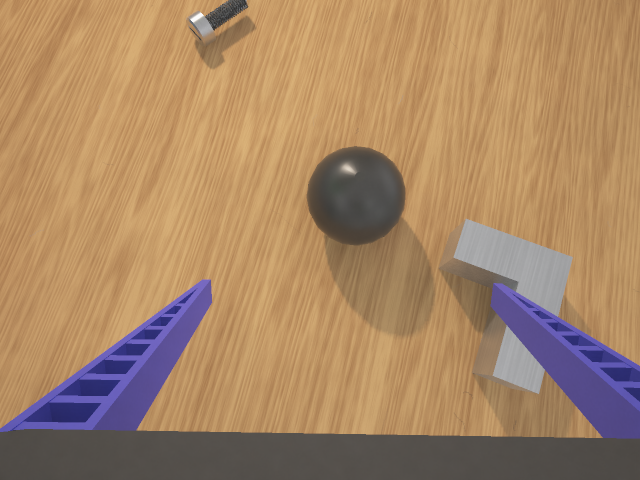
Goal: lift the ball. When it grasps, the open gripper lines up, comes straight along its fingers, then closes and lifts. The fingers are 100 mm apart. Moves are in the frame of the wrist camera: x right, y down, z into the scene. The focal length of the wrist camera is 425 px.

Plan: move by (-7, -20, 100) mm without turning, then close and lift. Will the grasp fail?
Yes.

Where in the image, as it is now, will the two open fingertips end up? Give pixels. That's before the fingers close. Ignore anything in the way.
(242, 237) and (411, 239)

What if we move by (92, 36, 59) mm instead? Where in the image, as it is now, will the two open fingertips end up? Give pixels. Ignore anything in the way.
(426, 348) and (629, 351)

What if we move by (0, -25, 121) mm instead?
(259, 229) and (415, 231)

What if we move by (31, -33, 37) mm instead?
(301, 207) and (527, 209)
